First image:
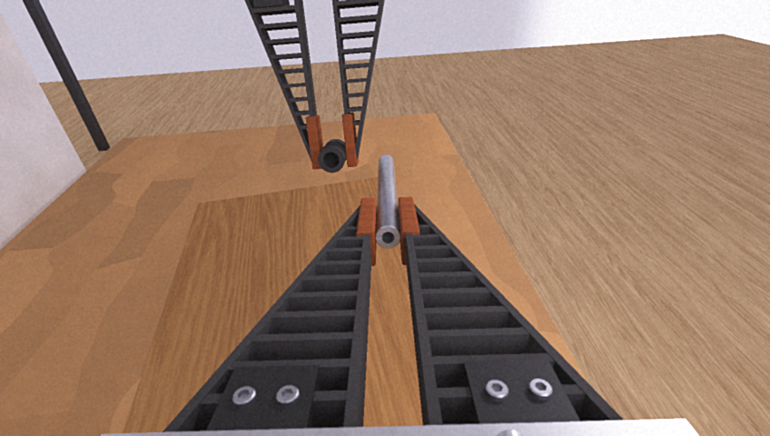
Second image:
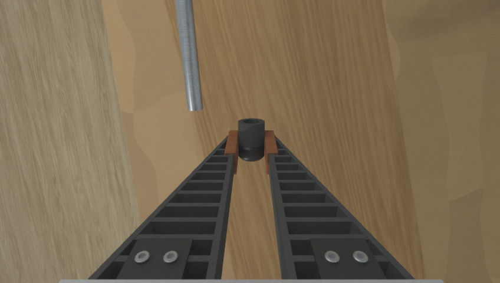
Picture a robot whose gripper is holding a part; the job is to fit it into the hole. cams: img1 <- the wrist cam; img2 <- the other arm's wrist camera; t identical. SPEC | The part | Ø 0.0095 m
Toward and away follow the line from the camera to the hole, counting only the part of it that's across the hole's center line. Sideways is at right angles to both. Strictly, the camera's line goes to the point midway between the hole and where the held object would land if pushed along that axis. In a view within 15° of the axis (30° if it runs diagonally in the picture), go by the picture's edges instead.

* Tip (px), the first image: [386, 162]
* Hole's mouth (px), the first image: [331, 160]
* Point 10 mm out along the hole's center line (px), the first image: [328, 164]
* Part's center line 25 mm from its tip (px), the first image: [386, 174]
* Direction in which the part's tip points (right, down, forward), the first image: [-0.01, -0.40, 0.92]
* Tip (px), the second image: [195, 109]
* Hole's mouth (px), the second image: [251, 121]
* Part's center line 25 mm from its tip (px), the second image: [190, 66]
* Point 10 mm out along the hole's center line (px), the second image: [251, 105]
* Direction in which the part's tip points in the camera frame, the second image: [0.04, 0.95, 0.32]
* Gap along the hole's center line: 7 mm
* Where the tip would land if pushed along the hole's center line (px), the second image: [196, 120]
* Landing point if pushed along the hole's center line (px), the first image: [386, 159]
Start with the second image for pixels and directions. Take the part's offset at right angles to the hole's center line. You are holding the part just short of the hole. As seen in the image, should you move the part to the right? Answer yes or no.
Yes
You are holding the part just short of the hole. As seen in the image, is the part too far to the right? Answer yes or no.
No
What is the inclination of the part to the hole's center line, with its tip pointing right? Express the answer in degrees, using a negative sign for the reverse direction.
2
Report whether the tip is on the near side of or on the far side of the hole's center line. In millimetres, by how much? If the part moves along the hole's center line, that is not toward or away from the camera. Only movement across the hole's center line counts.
5 mm to the far side
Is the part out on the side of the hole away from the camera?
Yes
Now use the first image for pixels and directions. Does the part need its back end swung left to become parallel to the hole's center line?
Yes
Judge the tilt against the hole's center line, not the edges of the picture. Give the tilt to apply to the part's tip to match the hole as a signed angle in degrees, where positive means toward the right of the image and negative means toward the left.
+2°
